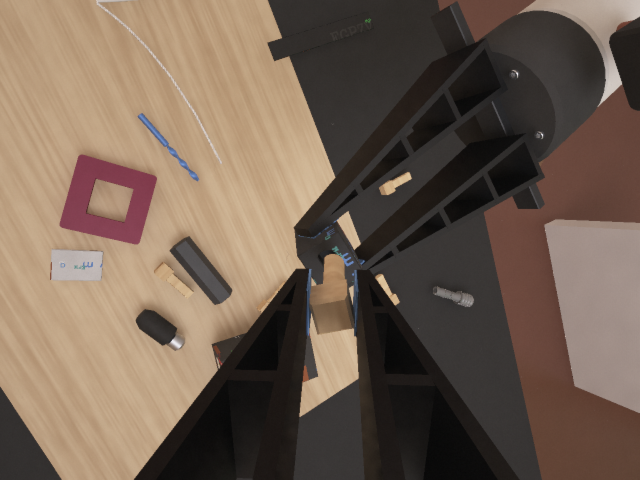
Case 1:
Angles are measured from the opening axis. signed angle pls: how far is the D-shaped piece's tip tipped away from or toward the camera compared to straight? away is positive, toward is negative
-2°
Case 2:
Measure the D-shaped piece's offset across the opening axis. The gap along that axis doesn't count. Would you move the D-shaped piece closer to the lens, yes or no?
No
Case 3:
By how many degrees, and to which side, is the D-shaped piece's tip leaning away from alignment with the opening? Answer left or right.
8 degrees, right
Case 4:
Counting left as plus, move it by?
1.6 mm
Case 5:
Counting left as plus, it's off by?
-1.6 mm
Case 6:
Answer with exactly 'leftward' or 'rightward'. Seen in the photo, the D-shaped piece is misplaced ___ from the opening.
rightward
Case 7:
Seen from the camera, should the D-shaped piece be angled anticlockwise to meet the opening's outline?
Yes
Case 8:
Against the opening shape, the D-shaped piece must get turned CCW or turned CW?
CCW
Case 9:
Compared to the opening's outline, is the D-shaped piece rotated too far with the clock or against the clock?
with
